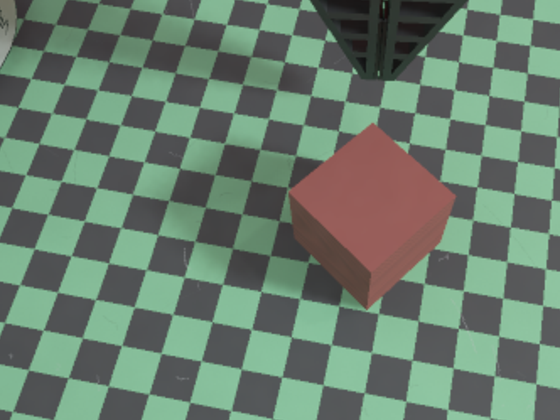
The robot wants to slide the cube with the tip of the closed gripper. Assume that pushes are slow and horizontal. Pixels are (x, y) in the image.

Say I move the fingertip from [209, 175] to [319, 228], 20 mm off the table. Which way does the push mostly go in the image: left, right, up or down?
right

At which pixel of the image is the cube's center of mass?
[369, 218]

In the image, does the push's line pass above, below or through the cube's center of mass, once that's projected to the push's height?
Below it

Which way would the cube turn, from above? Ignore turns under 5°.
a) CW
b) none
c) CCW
c
